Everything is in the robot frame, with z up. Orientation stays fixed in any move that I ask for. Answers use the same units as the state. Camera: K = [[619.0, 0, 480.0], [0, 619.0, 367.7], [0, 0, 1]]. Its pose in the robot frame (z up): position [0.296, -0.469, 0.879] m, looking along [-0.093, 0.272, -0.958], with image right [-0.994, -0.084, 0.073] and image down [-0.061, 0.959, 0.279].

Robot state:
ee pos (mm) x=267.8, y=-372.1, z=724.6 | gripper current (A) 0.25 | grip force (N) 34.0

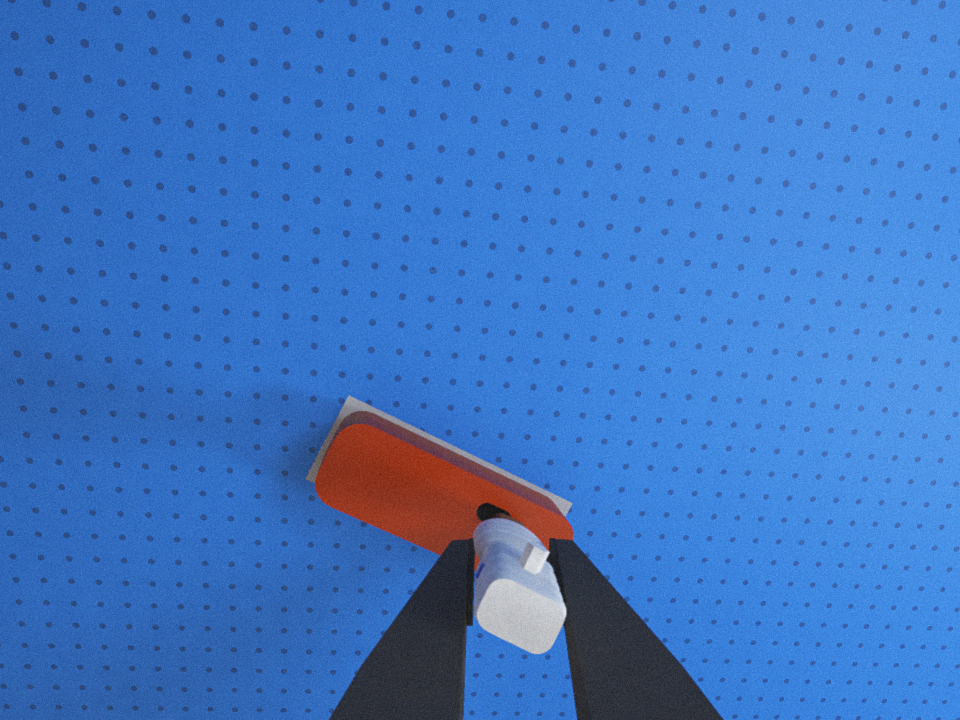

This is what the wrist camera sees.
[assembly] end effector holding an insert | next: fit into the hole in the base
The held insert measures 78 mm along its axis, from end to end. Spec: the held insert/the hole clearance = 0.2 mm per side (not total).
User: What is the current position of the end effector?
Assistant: x=267.8, y=-372.1, z=724.6
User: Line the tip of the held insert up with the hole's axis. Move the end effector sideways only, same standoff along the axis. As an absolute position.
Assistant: x=272.6, y=-374.5, z=724.6
